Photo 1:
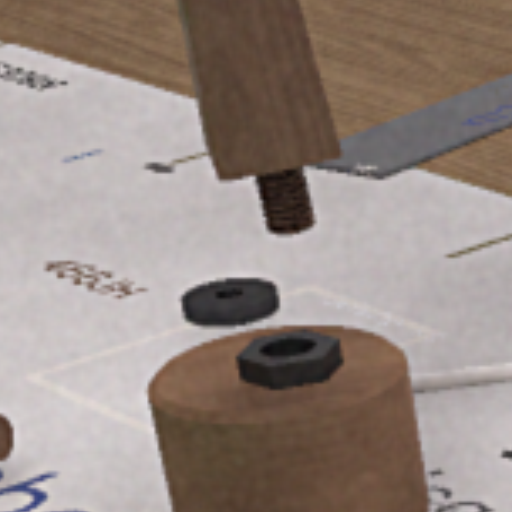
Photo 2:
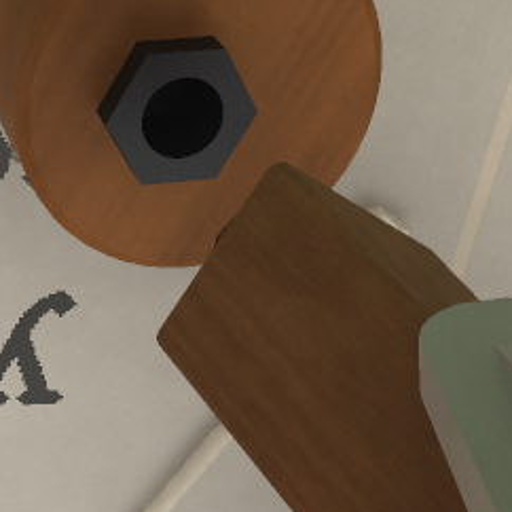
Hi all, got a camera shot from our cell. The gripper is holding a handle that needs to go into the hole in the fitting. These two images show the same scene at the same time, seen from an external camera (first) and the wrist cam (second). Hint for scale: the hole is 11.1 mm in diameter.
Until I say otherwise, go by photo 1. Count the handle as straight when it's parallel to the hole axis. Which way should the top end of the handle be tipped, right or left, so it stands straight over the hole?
It should be tipped right.
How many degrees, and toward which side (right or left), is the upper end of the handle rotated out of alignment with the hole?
3.5° to the left
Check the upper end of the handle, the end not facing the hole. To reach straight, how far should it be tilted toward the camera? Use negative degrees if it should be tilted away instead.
-4.6°
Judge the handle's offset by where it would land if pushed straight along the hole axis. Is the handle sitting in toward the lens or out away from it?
out
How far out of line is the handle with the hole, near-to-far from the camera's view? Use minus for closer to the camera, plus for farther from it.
+7 mm
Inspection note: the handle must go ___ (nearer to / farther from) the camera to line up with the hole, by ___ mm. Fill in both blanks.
Nearer to, 7 mm
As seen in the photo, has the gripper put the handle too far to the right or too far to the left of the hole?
It has put it too far to the right.
